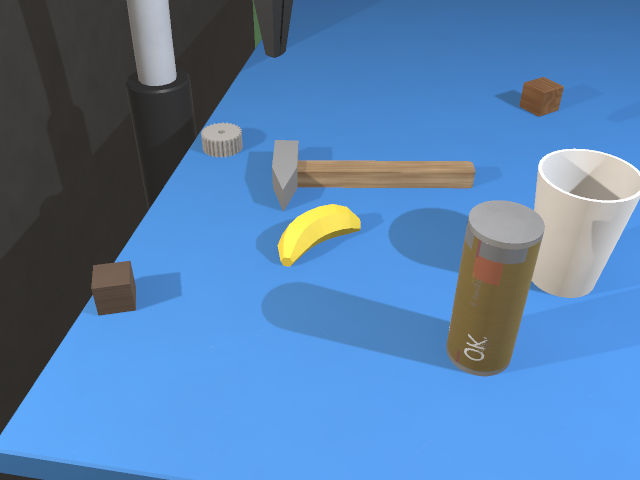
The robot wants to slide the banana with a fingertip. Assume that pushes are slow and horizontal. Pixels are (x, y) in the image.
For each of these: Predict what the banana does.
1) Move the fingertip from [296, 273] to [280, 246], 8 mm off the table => It slides, and turns clockwise by about 30° (seen from above).
